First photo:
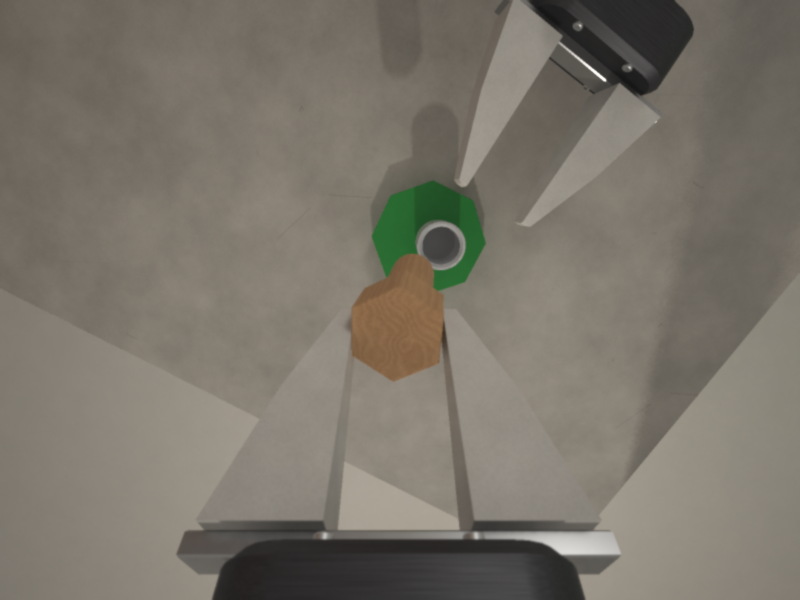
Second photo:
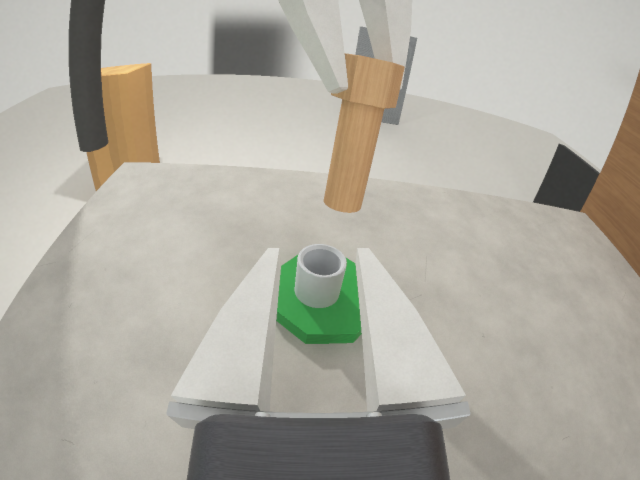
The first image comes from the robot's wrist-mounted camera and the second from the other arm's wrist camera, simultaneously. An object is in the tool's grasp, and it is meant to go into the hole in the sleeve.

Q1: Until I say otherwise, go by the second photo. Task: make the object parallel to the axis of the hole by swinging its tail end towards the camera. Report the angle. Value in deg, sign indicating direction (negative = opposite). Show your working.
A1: Tip at (342, 203)
50 mm back along its center line: (357, 132)
If it were straight, that would be at (355, 134)
The difference has a component of 3.0 px away from the camera
At about 0.52 px/mm, that's 3.0 / 0.52 = 5.8 mm
Its tail end leans asin(5.8 / 50) = 7° that way, so its tip points towards the camera
=> 7
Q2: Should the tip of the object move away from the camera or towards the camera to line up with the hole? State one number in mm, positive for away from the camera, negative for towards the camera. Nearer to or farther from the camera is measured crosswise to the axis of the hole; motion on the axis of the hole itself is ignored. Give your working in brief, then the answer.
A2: Tip at (342, 203), hole at (322, 259)
Gap along the axis ≈ 31.9 mm
Pushed straight in, it lands at (335, 239)
Its miss has a component of 21.8 px away from the camera
Scale that way ≈ 0.9 px/mm
Offset = 21.8 / 0.9 = 24.2 mm
=> -24.2
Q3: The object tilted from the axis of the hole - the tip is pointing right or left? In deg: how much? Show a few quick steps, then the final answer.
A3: Tip at (342, 203)
50 mm back along its center line: (357, 132)
If it were straight, that would be at (355, 134)
The difference has a component of 1.9 px right
At about 1.63 px/mm, that's 1.9 / 1.63 = 1.2 mm
Its tail end leans asin(1.2 / 50) = 1° that way, so its tip points left
=> 1° left
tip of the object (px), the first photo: (412, 274)
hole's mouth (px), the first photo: (441, 246)
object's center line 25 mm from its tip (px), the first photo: (409, 285)
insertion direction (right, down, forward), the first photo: [0.01, -0.23, 0.97]
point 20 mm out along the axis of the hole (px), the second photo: (326, 236)
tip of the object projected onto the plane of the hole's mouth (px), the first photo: (411, 266)
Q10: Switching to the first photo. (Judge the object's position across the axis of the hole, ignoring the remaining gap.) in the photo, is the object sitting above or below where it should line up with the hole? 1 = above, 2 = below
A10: 2
